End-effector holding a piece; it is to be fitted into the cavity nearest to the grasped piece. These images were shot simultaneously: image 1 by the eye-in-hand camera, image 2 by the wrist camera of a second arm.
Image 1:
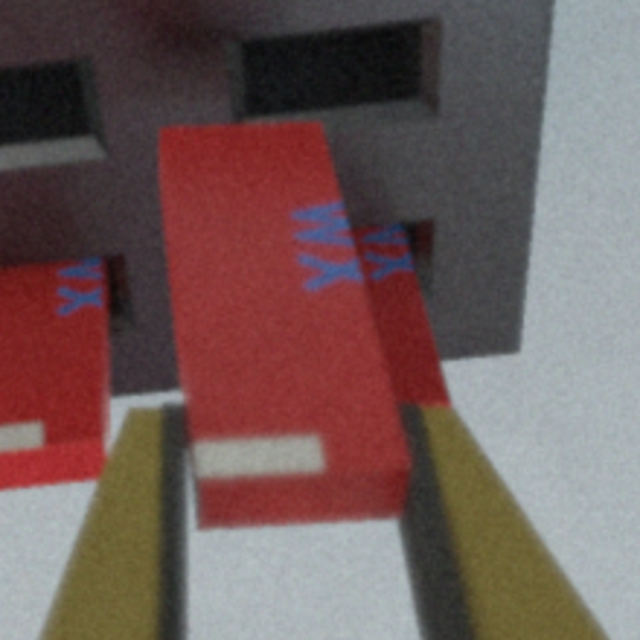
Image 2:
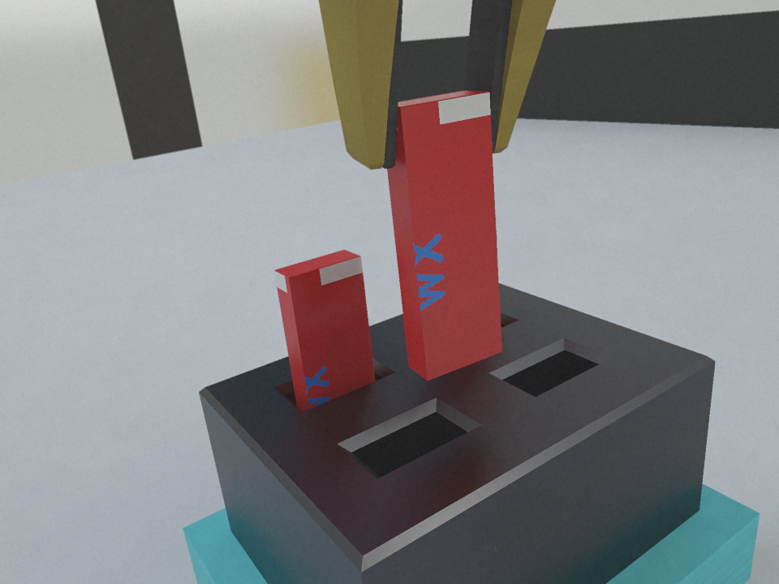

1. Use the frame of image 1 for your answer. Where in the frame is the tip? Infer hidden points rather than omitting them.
[238, 149]

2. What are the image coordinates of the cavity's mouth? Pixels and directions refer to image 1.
[334, 81]

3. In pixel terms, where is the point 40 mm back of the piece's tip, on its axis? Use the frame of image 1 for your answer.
[290, 434]

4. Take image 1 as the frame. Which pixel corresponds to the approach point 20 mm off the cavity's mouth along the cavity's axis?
[363, 191]

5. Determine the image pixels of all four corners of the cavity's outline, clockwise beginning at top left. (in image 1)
[241, 53], [425, 32], [423, 108], [247, 128]

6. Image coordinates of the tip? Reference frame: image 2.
[455, 360]

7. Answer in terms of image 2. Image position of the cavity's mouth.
[409, 434]

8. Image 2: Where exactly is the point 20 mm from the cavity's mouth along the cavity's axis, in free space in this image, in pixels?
[400, 336]

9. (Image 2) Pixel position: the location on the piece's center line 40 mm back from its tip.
[438, 142]

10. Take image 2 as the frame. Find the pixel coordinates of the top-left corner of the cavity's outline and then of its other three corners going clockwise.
[350, 444], [435, 404], [468, 424], [380, 469]

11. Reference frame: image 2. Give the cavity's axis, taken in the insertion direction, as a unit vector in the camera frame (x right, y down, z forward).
[0.09, 0.92, 0.37]

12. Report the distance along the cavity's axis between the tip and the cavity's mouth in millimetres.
11 mm

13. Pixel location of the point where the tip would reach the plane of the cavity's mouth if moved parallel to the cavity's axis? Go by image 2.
[458, 411]

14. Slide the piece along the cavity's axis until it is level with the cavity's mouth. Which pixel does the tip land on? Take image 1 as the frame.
[229, 90]

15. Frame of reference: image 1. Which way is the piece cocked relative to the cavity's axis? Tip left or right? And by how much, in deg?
left, 1°

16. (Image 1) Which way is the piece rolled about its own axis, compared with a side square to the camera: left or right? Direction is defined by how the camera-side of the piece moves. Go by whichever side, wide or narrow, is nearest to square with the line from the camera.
right

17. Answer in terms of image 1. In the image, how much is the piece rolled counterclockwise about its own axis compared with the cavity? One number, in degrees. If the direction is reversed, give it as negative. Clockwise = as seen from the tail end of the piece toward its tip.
-6

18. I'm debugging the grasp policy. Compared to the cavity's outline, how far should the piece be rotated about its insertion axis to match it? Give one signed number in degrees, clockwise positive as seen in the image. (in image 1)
-6°
